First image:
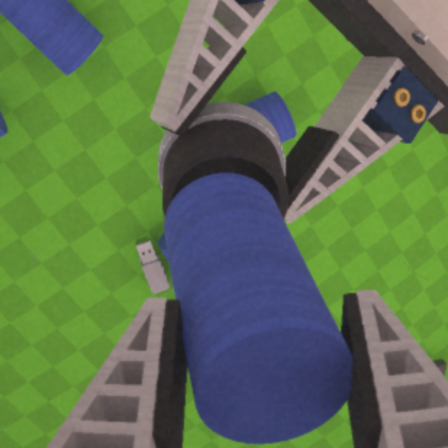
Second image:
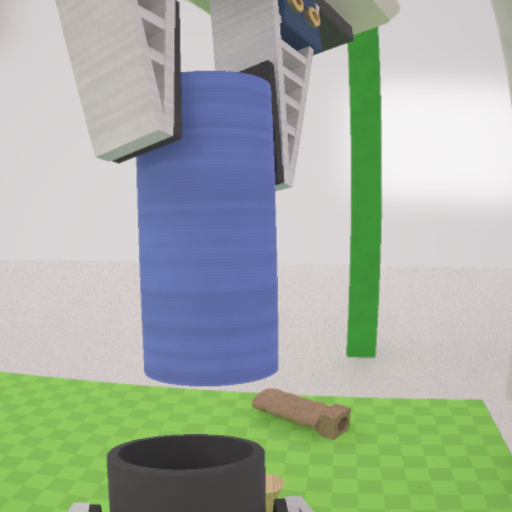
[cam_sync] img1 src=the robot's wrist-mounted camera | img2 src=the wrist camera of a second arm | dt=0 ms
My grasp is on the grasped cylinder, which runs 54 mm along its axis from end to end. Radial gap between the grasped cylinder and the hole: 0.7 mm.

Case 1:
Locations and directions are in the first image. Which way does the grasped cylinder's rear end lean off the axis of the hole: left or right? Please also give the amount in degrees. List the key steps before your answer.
Tip at (222, 225)
50 mm back along its center line: (271, 374)
If it were straight, that would be at (241, 395)
The difference has a component of 32.2 px right
At about 6.14 px/mm, that's 32.2 / 6.14 = 5.2 mm
Its rear end leans asin(5.2 / 50) = 6° that way, so its tip points left
Answer: Right, 6 degrees
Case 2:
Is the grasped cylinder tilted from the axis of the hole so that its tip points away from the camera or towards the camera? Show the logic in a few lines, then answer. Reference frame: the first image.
If it were straight, the grasped cylinder would be seen about 36° from end-on
It's seen about 31° from end-on
Its rear end leans 36 - 31 = 5° towards the camera, so its tip points away from the camera
Answer: Away
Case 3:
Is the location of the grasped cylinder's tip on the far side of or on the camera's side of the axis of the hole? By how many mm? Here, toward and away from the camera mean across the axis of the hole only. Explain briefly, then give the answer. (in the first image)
The first image: tip at (222, 225), hole at (226, 204)
The second image: tip at (211, 368), hole at (185, 450)
Let g be the gap along the axis, d the offset away from the first image's camera, and s the offset to the right in the first image
s ≈ -1.5 mm
In the first image it looks 4.5 mm out along the axis: 0.56 g + 0.83 d + 0.01 s = 4.5
In the second image it looks 15.8 mm out along the axis: 0.97 g + 0.16 d - 0.19 s = 15.8
Solving: g = 17.0 mm, d = -6.0 mm
Answer: Camera's side, 6.0 mm
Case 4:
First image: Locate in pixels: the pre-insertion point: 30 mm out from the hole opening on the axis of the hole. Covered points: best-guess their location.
(235, 281)
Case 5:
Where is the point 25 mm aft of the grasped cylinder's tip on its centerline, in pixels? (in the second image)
(207, 239)
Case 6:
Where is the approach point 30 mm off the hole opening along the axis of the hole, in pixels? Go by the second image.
(181, 302)
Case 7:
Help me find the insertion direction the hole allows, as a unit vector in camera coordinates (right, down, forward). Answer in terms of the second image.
[0.03, 1.00, -0.05]
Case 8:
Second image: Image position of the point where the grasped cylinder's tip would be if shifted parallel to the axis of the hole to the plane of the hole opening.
(213, 453)
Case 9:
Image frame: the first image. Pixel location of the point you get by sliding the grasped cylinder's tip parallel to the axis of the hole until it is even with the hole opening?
(217, 185)
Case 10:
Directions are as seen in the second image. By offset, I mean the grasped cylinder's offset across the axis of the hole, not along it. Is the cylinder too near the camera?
Yes
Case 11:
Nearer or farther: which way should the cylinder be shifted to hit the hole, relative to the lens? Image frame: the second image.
Farther
